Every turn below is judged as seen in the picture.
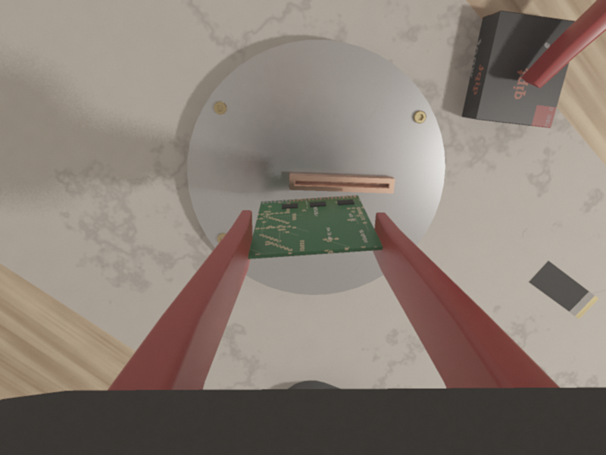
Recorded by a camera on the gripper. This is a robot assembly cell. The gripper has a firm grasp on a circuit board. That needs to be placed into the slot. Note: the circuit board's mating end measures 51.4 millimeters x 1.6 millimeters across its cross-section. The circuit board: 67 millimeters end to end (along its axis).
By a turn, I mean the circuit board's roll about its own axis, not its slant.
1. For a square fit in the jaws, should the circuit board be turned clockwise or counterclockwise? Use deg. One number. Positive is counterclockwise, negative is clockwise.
-5
